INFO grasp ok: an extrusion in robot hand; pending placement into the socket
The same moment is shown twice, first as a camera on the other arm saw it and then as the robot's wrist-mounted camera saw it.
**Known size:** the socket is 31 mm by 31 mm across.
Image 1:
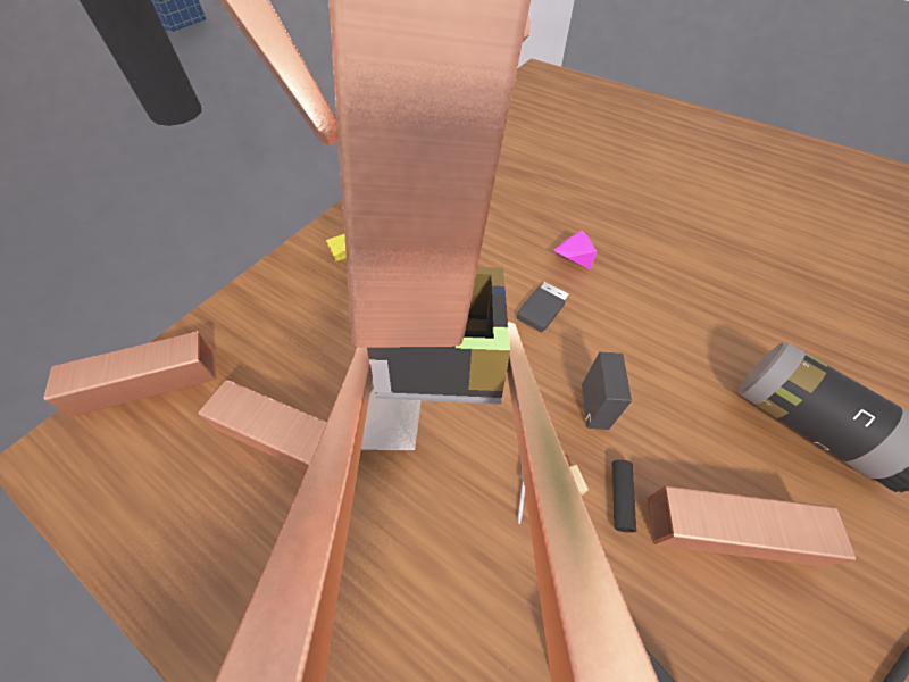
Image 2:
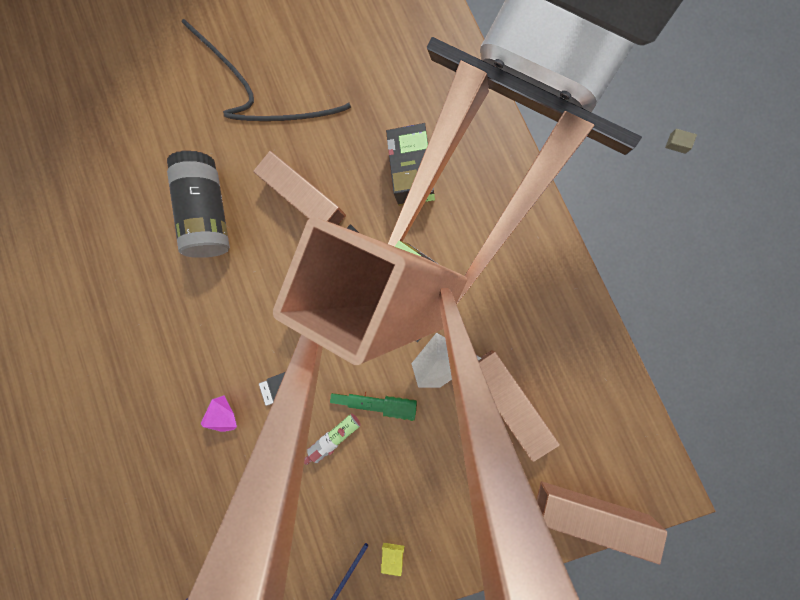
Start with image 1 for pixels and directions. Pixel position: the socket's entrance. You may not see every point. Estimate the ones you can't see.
(442, 301)
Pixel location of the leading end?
(406, 309)
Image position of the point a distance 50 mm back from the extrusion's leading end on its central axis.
(416, 128)
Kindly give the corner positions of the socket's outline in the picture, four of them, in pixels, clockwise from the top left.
(398, 270), (491, 274), (494, 338), (384, 333)
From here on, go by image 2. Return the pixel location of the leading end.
(430, 292)
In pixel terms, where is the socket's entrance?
(408, 291)
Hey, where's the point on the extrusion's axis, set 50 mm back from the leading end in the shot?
(399, 291)
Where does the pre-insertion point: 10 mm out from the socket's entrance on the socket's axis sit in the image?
(403, 292)
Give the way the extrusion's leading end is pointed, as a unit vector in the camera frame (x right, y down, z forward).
[0.32, -0.01, 0.95]
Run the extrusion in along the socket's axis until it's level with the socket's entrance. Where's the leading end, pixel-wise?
(430, 291)
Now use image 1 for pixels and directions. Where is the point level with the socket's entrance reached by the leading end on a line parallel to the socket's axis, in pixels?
(406, 315)
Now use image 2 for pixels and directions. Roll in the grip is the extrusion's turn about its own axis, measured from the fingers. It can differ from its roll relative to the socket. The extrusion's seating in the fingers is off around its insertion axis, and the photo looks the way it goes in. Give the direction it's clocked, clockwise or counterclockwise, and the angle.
clockwise, 25°
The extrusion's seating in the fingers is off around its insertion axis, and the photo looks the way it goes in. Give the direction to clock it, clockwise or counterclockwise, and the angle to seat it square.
counterclockwise, 25°
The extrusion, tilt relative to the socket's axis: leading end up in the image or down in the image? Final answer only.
Down
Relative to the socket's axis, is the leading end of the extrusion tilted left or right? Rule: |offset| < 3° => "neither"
Right
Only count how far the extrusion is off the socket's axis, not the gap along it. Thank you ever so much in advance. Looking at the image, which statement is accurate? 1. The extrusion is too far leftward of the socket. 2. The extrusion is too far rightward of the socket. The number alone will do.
2
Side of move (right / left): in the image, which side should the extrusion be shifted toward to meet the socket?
Left
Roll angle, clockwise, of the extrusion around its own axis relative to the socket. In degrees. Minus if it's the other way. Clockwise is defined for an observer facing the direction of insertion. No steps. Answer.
-10
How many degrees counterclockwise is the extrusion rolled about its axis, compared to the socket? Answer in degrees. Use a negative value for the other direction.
10
